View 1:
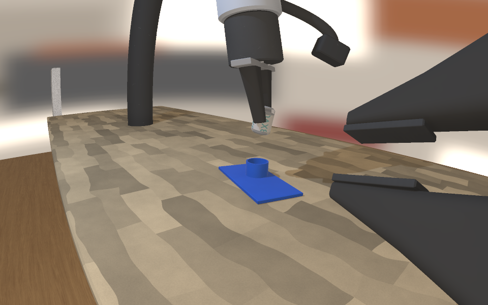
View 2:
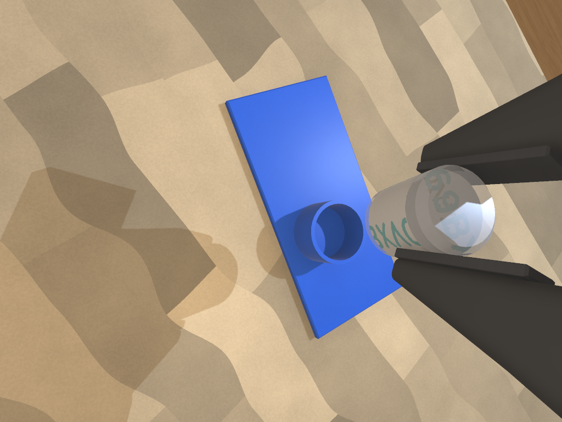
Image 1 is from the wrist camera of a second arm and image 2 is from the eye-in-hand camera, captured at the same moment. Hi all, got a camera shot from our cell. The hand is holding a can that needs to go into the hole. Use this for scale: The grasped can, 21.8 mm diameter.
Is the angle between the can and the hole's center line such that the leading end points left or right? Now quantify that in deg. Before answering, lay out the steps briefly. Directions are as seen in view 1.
Leading end at (260, 132)
20 mm back along its center line: (264, 115)
If it were straight, that would be at (260, 115)
The difference has a component of 3.3 px right
At about 0.9 px/mm, that's 3.3 / 0.9 = 3.7 mm
Its tail end leans asin(3.7 / 20) = 11° that way, so its leading end points left
Answer: 11° left
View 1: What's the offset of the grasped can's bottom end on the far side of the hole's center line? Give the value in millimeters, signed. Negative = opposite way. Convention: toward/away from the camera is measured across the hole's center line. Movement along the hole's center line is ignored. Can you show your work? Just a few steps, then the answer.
View 1: leading end at (260, 132), hole at (257, 161)
View 2: leading end at (394, 222), hole at (339, 231)
Let g be the gap along the axis, d the offset away from view 1's camera, and s the offset to the right in view 1
s ≈ 1.7 mm
In view 1 it looks 32.1 mm out along the axis: 0.96 g + 0.28 d = 32.1
In view 2 it looks -2.7 mm across the axis (down is positive): 0.99 d - 0.1 s = -2.7
Solving: g = 34.2 mm, d = -2.6 mm
Answer: -2.6
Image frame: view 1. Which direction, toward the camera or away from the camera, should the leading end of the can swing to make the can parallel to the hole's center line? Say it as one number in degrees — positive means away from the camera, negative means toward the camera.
-4
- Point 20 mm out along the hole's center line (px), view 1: (258, 144)
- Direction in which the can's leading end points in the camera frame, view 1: [-0.21, 0.93, 0.32]
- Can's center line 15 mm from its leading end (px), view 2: (423, 216)
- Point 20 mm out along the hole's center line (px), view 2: (370, 231)
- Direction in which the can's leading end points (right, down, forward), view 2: [-0.22, 0.16, 0.96]
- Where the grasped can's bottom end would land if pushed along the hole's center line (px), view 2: (336, 225)
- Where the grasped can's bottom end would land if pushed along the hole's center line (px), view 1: (258, 161)
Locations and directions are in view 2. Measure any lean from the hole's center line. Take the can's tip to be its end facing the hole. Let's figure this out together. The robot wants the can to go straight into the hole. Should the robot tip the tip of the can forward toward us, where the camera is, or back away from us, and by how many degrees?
Forward toward us, 10 degrees.
